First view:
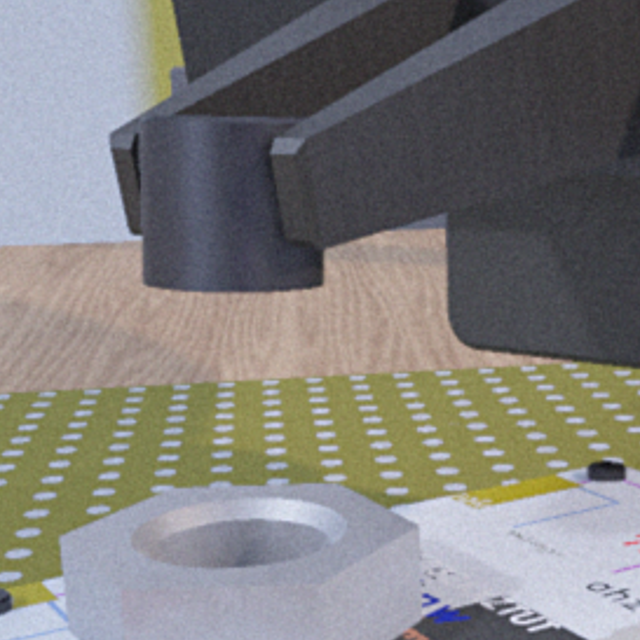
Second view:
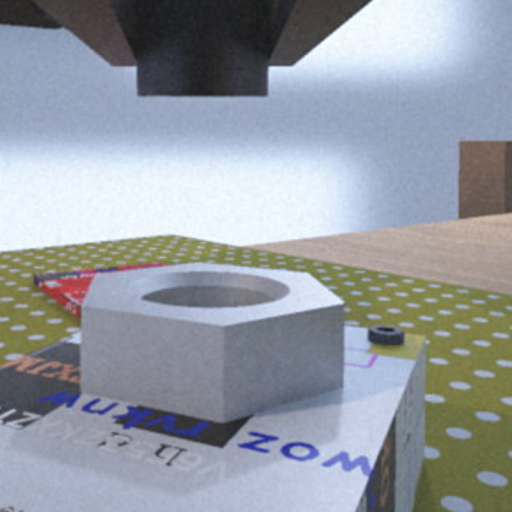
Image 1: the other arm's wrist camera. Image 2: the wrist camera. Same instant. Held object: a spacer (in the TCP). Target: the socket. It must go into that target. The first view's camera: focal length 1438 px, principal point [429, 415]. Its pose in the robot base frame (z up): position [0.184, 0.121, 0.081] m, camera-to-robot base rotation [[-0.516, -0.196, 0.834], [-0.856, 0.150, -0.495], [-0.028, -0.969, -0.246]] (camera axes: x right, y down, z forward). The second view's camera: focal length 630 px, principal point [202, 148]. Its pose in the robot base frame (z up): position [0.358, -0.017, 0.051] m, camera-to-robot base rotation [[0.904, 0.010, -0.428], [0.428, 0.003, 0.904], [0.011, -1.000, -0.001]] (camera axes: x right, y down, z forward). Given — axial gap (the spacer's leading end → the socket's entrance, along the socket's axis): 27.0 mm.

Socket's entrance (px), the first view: [239, 530]
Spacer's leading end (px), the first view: [234, 283]
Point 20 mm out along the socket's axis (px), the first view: [228, 349]
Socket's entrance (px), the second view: [208, 287]
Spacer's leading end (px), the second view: [202, 96]
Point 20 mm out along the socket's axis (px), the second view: [209, 146]
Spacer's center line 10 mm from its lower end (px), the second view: [202, 24]
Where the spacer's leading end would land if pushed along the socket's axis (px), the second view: [200, 287]
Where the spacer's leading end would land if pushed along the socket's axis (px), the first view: [249, 531]

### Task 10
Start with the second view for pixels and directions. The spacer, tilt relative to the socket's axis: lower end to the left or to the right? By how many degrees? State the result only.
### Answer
Right, 1 degree

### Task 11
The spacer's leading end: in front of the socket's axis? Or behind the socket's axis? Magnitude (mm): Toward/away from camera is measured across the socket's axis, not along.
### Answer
0 mm

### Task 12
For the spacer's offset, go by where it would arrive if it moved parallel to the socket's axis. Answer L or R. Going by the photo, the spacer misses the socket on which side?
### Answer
L

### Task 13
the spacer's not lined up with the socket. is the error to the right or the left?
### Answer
to the left

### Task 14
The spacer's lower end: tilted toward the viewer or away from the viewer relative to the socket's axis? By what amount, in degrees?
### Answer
Away, 4 degrees

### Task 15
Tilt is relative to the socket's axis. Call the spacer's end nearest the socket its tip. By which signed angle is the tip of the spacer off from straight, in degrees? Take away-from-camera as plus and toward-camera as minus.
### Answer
+4°
